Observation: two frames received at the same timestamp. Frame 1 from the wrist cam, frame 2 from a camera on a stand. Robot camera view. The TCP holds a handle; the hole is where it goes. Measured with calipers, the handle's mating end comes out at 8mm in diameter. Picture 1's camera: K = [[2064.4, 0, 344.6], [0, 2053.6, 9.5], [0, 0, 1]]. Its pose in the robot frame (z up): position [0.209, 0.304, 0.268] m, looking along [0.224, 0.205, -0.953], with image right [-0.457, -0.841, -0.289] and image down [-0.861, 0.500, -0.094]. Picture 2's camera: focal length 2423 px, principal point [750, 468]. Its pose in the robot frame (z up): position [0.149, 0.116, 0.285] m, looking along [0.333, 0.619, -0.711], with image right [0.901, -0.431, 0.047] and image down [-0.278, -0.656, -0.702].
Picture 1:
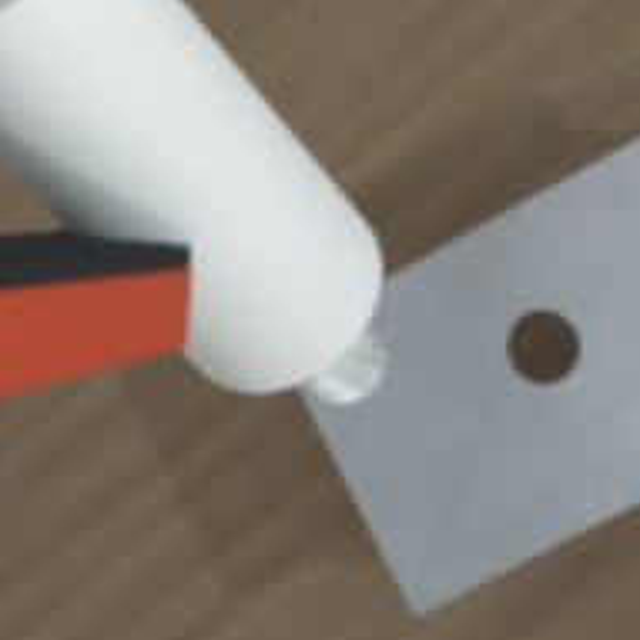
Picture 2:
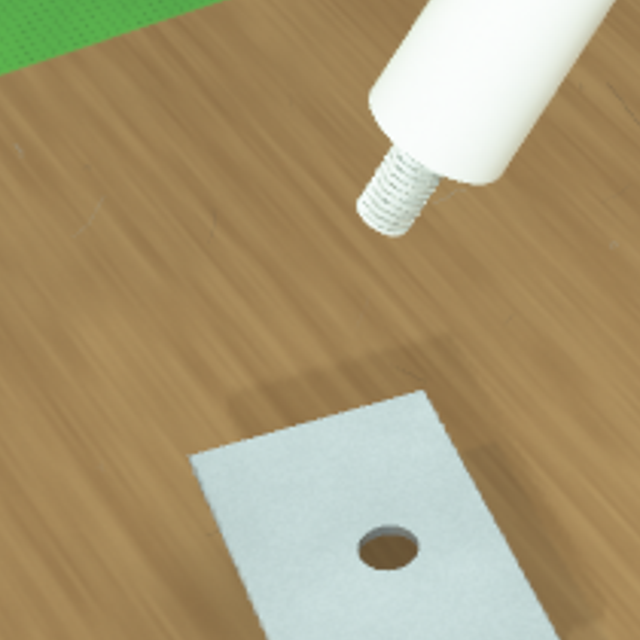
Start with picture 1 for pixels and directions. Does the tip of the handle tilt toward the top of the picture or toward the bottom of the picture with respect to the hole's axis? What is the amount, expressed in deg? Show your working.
Tip at [348, 369]
50 mm back along its center line: [98, 88]
If it were straight, that would be at [154, 417]
The difference has a component of 327.1 px toward the top of the picture
At about 13.01 px/mm, that's 327.1 / 13.01 = 25.1 mm
Its back end leans asin(25.1 / 50) = 30° that way, so its tip points toward the bottom of the picture
Final answer: 30° down
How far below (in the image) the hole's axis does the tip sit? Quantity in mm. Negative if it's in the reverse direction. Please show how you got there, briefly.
Tip at [348, 369], hole at [542, 347]
Gap along the axis ≈ 57.9 mm
Pushed straight in, it lands at [482, 335]
Its miss has a component of 10.6 px toward the top of the picture
Scale that way ≈ 8.16 px/mm
Offset = 10.6 / 8.16 = 1.3 mm
Final answer: -1.3
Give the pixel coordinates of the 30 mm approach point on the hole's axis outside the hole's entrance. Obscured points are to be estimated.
[488, 364]
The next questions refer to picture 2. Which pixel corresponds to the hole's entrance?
[388, 547]
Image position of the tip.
[381, 217]
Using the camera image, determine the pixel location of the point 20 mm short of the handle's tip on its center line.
[453, 106]
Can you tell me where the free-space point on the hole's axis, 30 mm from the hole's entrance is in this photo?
[375, 404]
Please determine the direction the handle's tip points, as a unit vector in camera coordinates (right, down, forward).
[-0.55, 0.68, 0.49]
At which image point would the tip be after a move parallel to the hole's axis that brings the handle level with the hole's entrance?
[404, 512]
